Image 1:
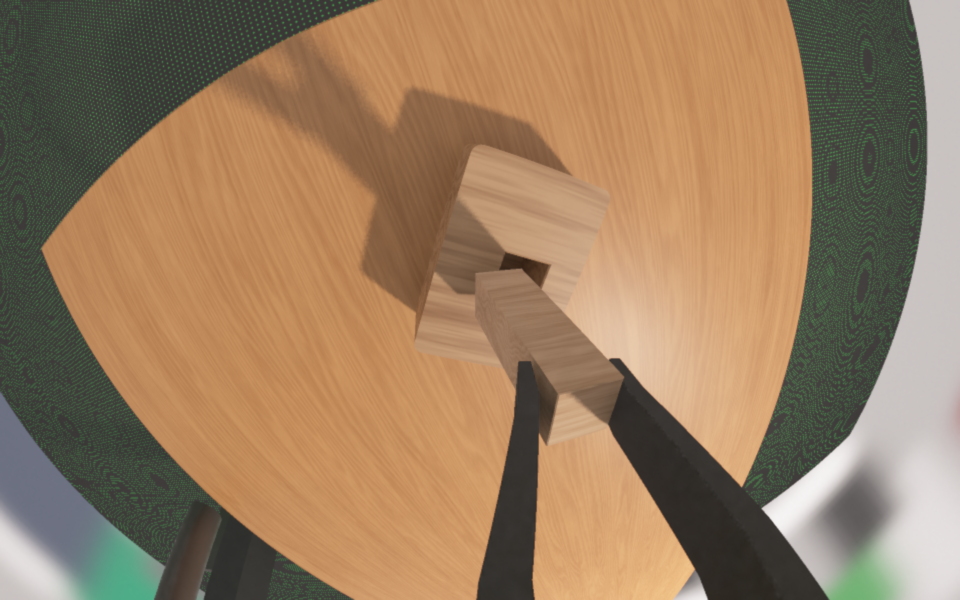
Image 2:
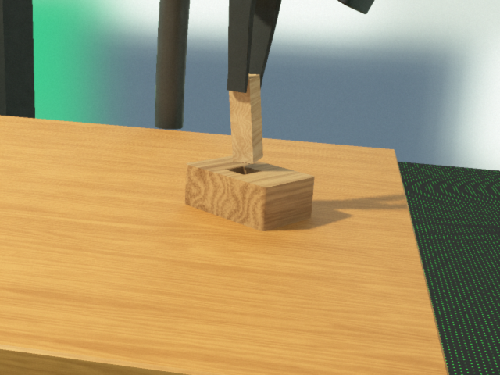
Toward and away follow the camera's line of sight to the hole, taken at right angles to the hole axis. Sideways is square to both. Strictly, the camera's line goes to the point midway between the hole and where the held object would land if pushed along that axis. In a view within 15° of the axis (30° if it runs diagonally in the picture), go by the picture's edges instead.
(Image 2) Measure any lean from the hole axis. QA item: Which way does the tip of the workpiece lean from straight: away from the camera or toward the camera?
The tip leans 7° away from the camera.
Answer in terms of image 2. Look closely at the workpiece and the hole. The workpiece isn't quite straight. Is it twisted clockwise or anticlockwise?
anticlockwise
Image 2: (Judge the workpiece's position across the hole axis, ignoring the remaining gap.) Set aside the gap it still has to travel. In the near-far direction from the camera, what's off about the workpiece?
It's too far from the camera.
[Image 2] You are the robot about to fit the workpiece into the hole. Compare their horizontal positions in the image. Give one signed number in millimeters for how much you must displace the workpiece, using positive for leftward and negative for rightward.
+4.1 mm
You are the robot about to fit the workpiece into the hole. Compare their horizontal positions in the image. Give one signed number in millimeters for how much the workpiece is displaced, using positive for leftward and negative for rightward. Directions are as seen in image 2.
-4.1 mm
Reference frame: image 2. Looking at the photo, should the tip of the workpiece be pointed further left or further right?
It should be pointed further left.
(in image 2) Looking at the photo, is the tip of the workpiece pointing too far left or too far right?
It's pointing too far right.
